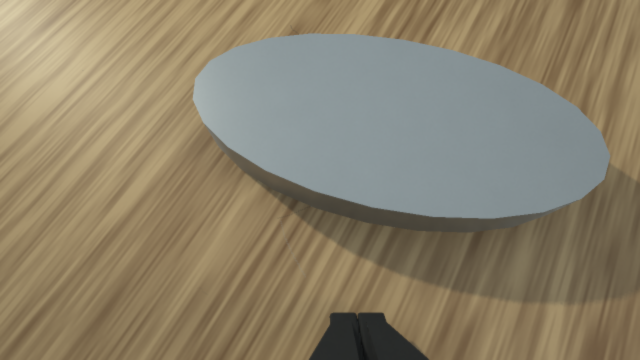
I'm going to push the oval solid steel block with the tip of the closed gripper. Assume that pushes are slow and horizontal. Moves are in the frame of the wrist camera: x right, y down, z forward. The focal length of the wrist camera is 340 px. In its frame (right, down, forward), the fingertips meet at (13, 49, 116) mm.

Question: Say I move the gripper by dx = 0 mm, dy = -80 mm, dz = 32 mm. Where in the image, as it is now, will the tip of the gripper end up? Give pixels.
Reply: (347, 108)

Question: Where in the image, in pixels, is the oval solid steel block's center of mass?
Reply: (385, 128)

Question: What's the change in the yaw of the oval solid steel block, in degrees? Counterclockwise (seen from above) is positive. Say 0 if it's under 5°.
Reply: -18
